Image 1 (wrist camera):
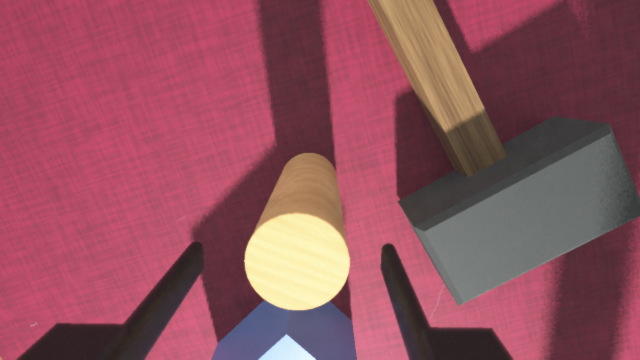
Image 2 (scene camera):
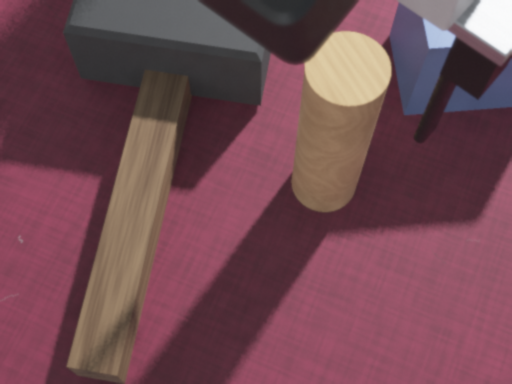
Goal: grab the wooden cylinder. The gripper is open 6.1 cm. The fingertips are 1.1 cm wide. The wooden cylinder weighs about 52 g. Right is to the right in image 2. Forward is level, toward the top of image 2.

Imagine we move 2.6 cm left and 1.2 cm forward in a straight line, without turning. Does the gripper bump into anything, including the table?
Yes
